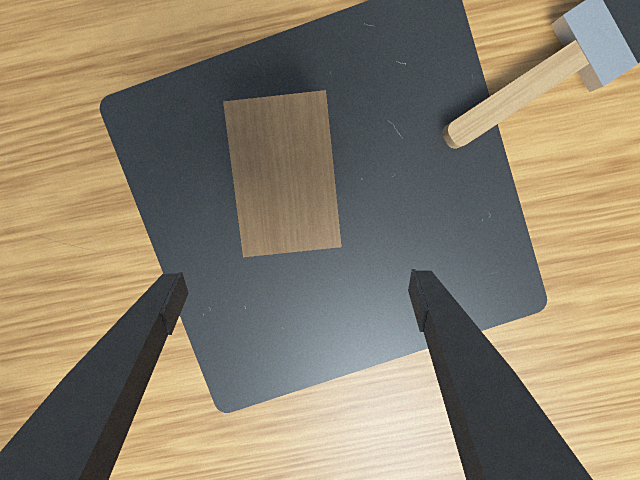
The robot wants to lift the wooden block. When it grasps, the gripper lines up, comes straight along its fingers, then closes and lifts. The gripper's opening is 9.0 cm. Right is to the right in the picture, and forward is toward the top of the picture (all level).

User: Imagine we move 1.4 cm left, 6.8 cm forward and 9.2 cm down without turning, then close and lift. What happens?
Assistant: It's held firmly, and lifts cleanly.
